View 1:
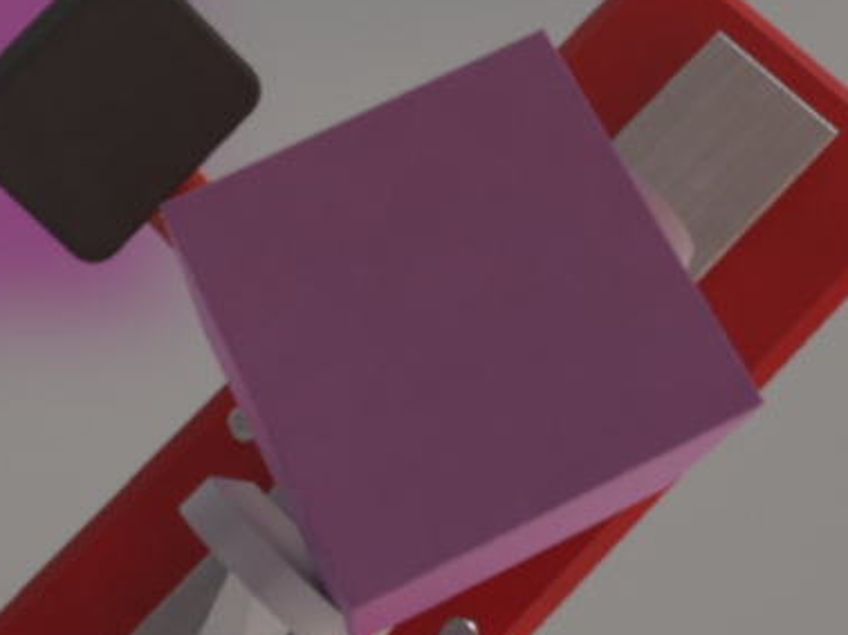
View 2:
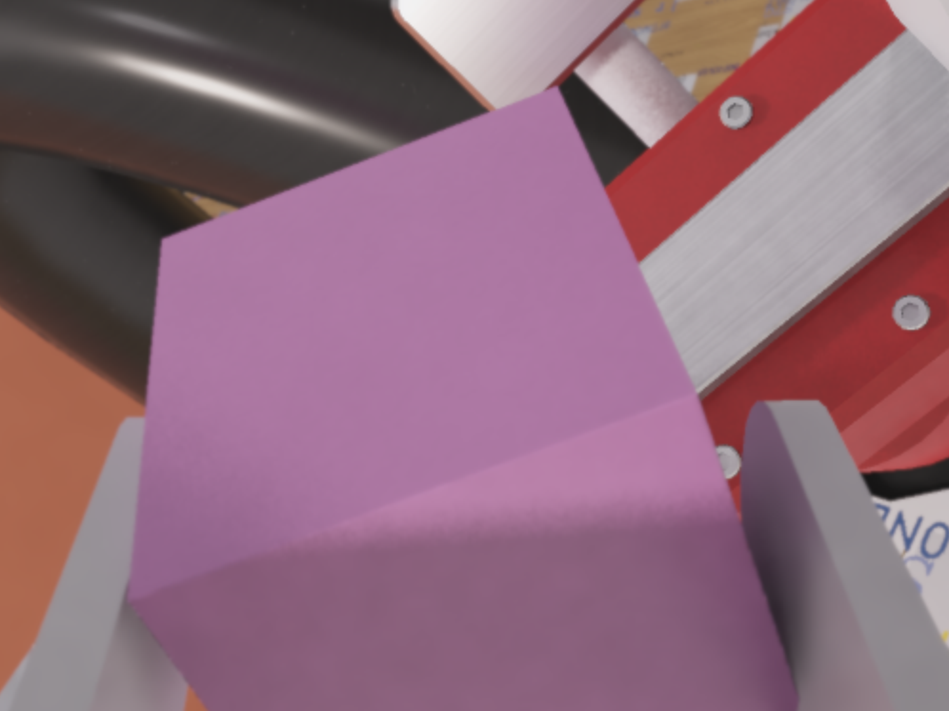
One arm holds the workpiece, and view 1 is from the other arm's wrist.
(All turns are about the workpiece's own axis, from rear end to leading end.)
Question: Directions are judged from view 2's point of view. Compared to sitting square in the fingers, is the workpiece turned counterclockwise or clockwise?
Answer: counterclockwise
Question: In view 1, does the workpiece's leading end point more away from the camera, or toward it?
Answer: toward
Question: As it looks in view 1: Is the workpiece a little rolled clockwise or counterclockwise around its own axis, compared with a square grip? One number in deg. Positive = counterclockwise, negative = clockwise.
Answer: -18.8
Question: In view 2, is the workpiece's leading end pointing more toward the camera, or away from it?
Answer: away
